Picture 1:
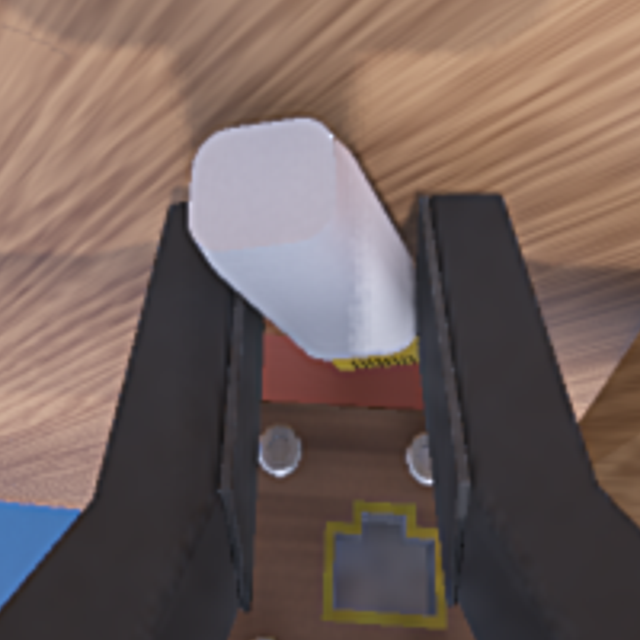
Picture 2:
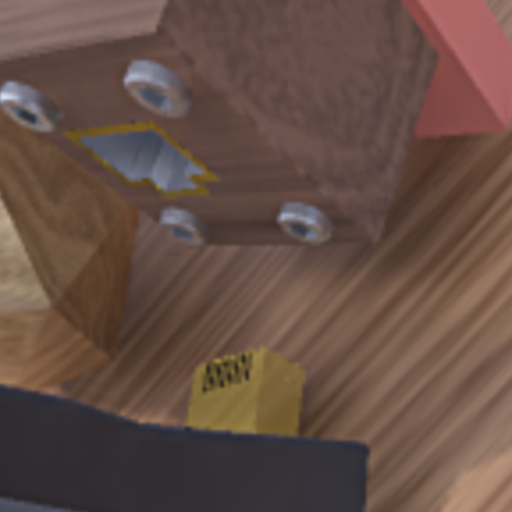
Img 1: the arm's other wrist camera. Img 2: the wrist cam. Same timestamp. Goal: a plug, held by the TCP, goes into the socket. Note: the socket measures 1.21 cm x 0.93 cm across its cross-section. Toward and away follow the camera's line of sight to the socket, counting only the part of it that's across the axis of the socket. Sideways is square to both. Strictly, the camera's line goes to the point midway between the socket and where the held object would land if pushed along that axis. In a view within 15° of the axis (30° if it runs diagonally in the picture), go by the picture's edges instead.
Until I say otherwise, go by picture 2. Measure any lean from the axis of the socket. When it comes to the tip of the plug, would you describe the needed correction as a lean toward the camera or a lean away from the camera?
Toward
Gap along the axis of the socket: 13 mm
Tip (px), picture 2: [250, 367]
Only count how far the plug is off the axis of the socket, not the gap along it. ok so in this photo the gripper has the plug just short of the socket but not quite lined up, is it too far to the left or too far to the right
too far to the right
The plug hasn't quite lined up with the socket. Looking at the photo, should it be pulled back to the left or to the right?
It should be pulled back to the left.
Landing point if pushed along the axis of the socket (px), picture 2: [283, 271]
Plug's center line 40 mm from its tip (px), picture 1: [291, 218]
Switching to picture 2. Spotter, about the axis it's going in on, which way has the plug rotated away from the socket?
Counterclockwise
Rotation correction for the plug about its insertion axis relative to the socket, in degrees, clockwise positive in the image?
+4.1
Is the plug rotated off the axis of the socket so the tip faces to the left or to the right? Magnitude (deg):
Left, 8.9°
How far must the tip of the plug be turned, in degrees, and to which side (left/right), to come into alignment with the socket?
8.9 degrees, right
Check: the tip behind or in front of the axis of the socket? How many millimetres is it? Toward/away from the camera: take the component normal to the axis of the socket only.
Behind, 13 mm
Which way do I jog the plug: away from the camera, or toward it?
toward
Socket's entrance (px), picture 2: [141, 156]
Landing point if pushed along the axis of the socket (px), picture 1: [382, 360]
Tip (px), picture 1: [386, 336]
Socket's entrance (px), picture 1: [384, 573]
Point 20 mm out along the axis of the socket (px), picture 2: [72, 330]
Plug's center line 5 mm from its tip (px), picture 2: [244, 405]
